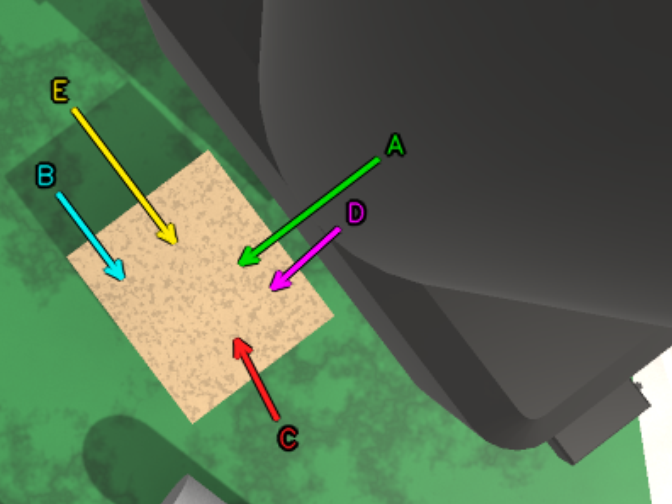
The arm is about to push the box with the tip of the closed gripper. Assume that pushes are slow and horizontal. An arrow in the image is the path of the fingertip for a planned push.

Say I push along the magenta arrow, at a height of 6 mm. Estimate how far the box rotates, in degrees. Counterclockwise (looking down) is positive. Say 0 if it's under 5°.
-9
